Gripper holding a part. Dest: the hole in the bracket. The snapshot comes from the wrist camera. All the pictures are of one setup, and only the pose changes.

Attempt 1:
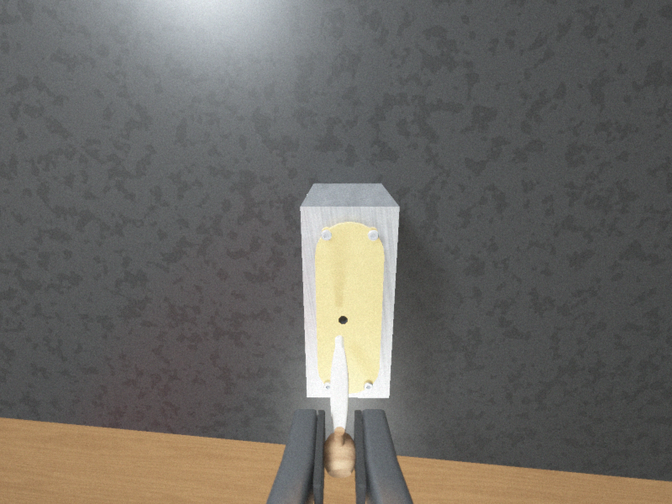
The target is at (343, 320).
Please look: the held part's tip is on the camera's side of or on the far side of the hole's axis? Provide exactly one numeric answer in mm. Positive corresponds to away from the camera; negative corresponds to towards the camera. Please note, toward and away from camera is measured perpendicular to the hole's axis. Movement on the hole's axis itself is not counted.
4

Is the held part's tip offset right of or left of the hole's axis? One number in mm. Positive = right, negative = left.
-2

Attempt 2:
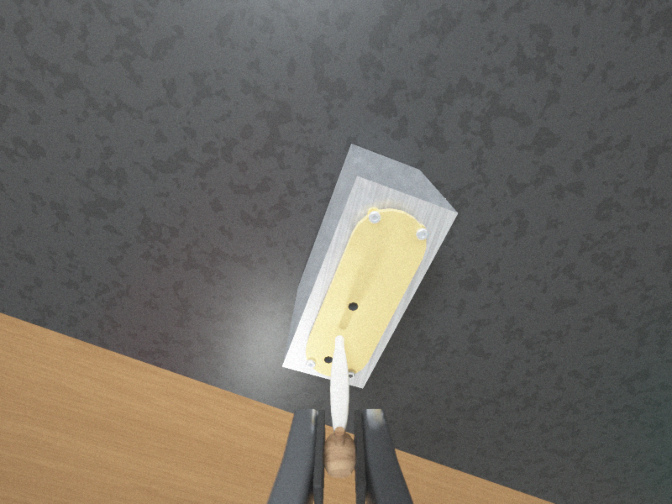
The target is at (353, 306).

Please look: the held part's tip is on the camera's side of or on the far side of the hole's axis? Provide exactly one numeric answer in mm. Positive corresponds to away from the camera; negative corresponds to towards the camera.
15

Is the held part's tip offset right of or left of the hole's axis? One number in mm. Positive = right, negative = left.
-7

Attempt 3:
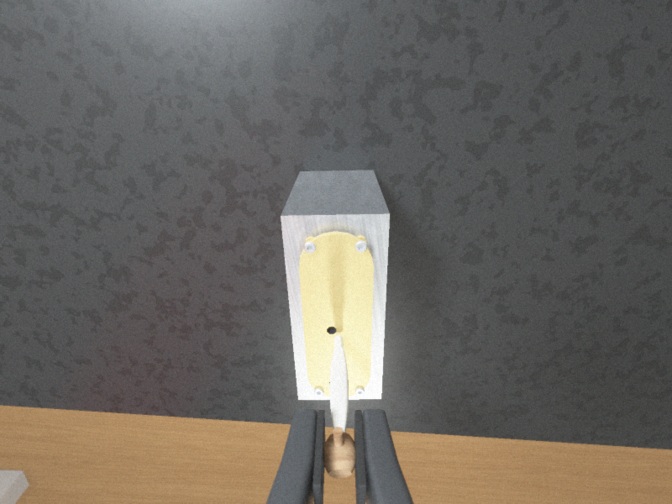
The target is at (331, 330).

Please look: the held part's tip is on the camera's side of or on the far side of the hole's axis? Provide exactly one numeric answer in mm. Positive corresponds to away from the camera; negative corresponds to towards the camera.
2

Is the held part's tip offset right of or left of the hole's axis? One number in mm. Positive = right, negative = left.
3

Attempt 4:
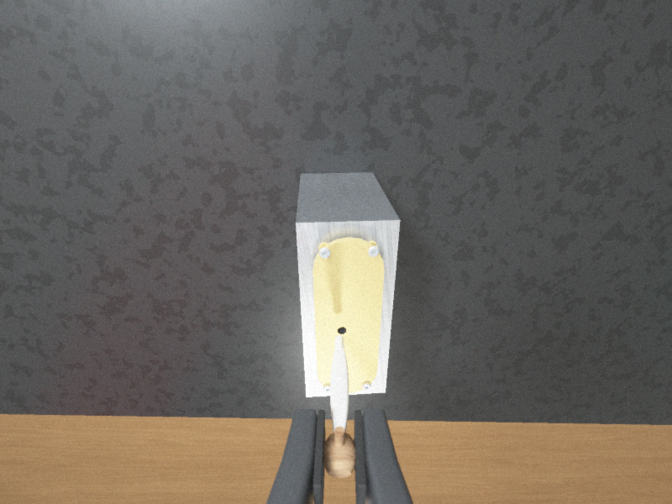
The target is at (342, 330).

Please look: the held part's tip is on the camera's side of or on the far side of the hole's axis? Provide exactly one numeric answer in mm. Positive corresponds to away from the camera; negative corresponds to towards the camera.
-2

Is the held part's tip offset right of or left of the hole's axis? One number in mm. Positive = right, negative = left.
-2

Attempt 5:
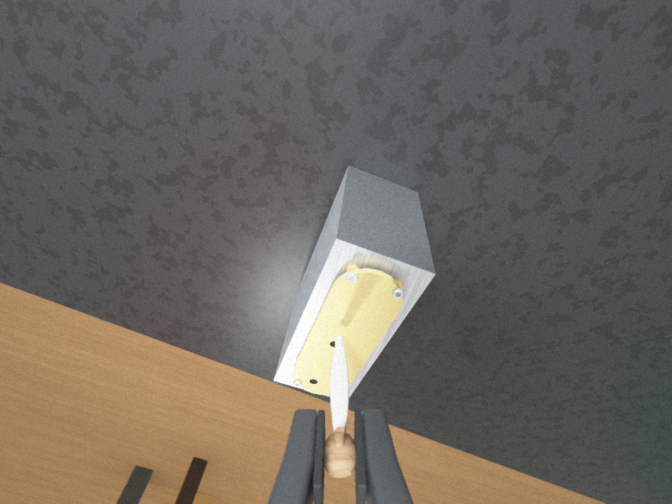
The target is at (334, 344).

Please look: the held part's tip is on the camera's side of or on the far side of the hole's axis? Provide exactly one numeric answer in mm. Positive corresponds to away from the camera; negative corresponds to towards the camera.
-10

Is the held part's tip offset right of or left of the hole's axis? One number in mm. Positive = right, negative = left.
2

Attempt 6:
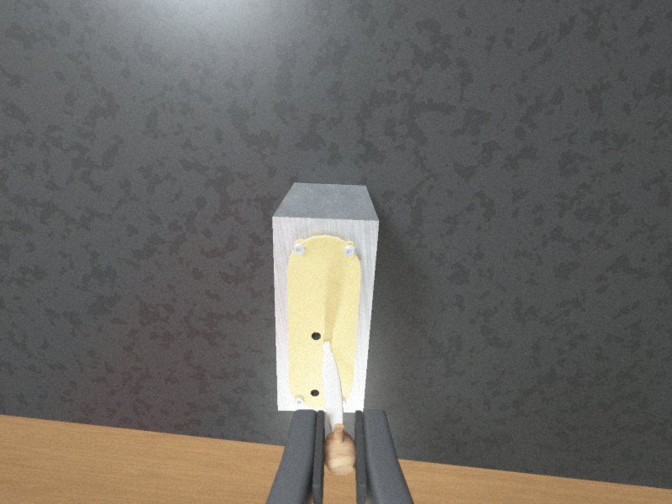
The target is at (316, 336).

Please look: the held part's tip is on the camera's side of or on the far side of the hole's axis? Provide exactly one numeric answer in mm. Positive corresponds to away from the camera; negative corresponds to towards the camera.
4

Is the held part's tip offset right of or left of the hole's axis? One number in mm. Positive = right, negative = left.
6

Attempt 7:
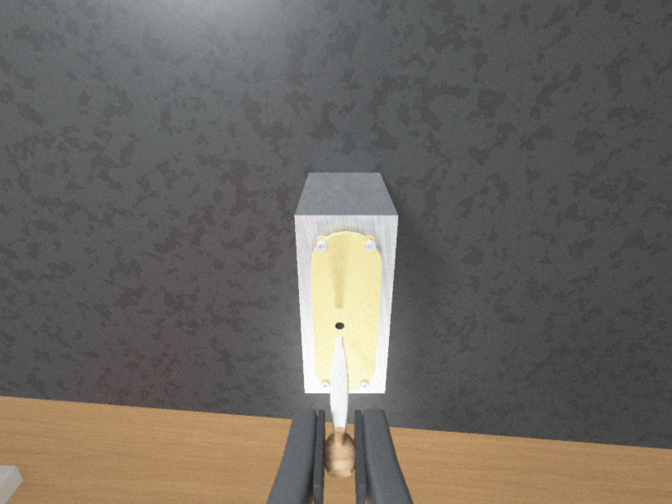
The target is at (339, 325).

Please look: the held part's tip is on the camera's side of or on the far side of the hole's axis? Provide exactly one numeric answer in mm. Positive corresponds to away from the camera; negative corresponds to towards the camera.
0

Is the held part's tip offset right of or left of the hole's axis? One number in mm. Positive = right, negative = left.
0

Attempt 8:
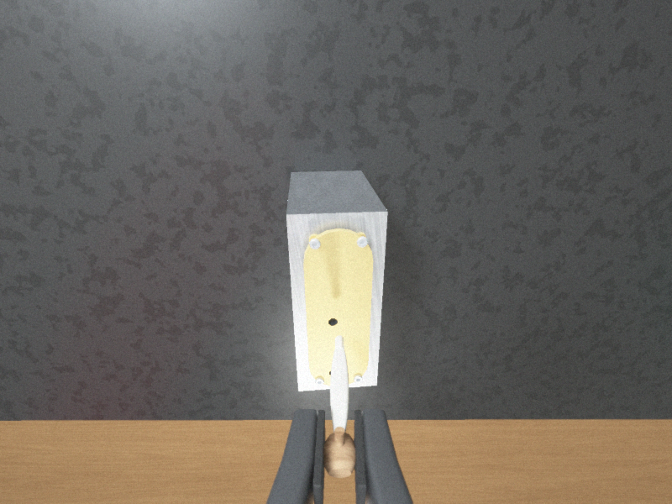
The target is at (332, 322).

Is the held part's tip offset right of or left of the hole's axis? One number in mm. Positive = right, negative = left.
2
